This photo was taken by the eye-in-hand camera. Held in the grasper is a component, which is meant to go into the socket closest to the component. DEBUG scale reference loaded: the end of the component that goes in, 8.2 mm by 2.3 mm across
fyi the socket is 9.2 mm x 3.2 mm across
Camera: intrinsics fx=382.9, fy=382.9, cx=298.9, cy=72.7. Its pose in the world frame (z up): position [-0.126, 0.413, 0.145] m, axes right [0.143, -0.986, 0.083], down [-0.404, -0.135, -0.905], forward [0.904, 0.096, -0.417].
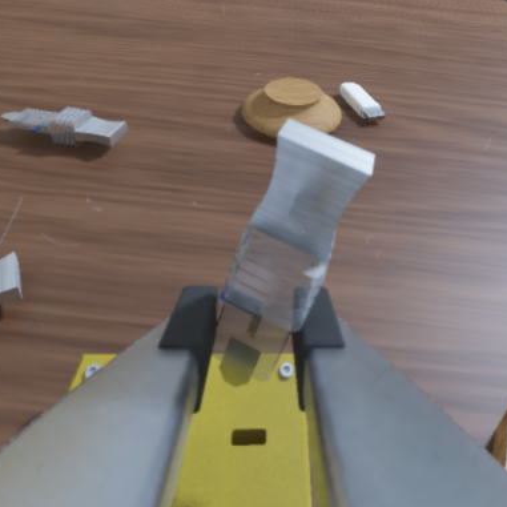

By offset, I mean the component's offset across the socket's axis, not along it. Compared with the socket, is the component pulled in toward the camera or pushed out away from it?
Pushed out
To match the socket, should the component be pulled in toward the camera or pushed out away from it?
Pulled in
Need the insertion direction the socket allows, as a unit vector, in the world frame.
[0.00, 0.00, -1.00]
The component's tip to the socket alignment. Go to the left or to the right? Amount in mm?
Right, 5.1 mm
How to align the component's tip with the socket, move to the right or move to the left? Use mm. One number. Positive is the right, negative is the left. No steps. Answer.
5.1
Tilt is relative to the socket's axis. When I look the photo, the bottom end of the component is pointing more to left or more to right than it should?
left
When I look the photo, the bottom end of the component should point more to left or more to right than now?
right
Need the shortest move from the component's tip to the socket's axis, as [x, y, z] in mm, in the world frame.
[-3.9, -6.2, 0.0]
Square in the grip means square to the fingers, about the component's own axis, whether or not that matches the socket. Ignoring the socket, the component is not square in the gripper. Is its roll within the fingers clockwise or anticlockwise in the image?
Clockwise
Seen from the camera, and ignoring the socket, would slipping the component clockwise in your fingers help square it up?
No
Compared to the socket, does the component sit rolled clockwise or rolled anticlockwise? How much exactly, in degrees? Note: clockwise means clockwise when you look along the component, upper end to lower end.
Clockwise, 19°
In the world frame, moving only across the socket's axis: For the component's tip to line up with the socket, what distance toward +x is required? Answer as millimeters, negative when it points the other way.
-3.9
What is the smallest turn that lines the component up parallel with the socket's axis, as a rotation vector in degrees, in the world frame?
[-12, -3, 0]
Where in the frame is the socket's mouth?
(248, 437)
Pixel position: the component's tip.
(230, 382)
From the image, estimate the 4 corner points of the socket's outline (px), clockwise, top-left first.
(231, 429), (266, 428), (266, 444), (230, 445)
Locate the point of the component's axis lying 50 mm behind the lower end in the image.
(287, 244)
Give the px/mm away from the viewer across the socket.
4.9
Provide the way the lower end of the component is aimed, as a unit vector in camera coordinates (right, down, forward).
[-0.30, 0.87, 0.38]
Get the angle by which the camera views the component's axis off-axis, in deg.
28°
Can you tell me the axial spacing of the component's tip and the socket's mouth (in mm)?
15.1 mm
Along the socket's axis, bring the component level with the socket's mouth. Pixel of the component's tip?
(230, 413)
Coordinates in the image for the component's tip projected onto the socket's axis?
(250, 405)
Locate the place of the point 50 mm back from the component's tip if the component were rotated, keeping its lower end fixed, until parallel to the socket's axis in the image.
(232, 240)
